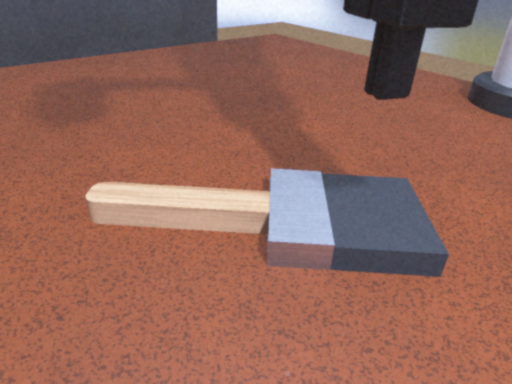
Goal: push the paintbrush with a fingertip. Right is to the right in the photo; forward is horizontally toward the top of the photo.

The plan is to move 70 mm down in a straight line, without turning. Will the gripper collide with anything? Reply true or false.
true
